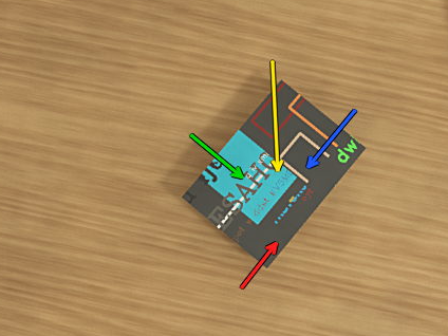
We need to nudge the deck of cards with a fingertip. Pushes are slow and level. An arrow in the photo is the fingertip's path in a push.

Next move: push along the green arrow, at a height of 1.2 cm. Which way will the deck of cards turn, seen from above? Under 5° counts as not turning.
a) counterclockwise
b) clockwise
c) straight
a

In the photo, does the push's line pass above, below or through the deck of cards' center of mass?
Below it

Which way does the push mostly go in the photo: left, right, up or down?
right

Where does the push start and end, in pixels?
From [191, 135] to [241, 176]
